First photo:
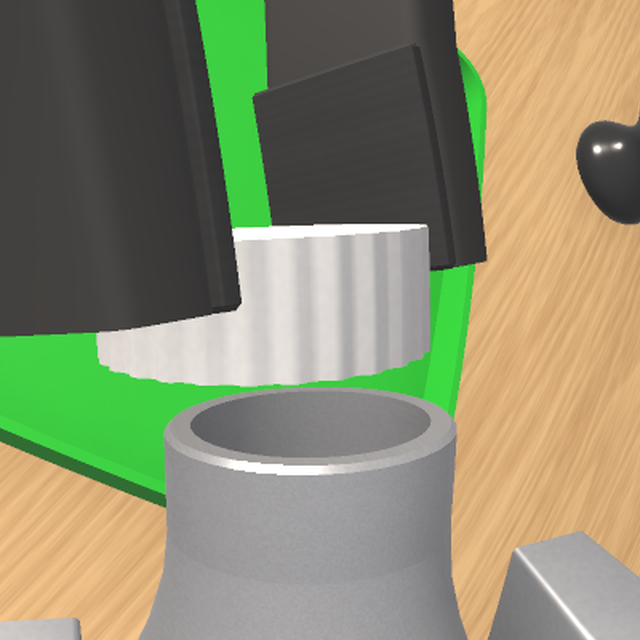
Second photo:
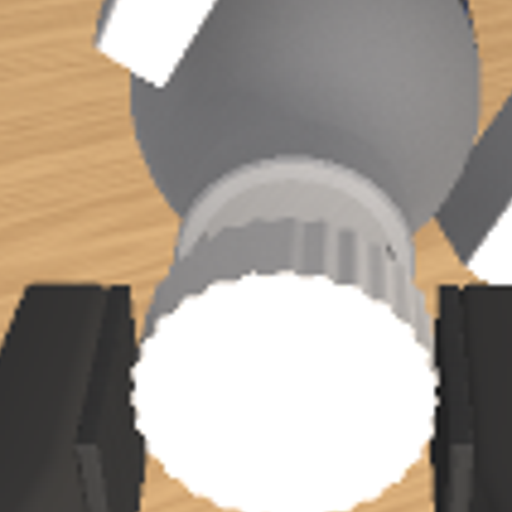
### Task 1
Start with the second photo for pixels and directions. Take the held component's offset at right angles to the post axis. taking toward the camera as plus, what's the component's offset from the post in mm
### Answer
-6.1 mm
